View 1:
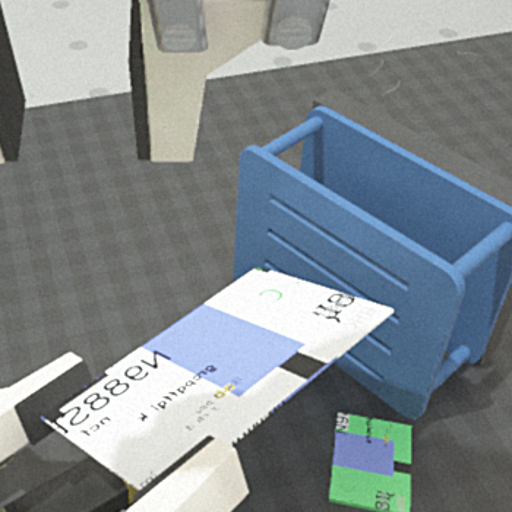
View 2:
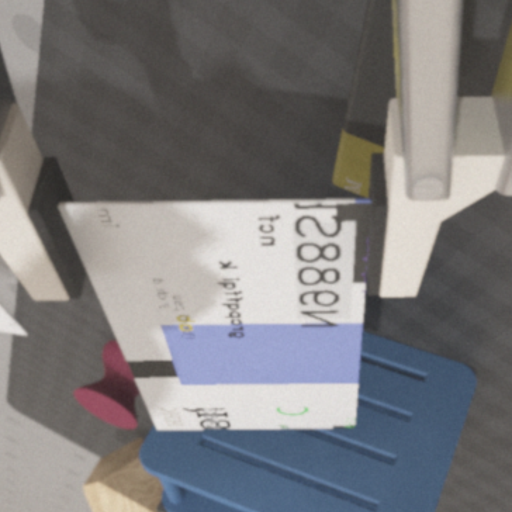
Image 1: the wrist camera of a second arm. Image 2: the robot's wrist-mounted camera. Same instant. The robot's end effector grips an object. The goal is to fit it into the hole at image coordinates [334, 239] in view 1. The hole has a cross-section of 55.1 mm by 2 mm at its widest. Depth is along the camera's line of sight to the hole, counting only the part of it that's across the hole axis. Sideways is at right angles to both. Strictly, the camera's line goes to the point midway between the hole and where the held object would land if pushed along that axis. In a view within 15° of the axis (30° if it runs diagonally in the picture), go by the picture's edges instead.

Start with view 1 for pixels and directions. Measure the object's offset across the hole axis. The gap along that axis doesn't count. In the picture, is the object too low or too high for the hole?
It's too low in the picture.

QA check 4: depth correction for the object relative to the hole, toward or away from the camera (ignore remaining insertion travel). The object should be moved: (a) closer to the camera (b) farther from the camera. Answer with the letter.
b

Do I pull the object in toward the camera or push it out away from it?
Push it out away from the camera, 3 mm.

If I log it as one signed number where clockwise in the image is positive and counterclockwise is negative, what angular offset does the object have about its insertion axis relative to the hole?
-22°

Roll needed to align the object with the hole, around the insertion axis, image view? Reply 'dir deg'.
cw 22
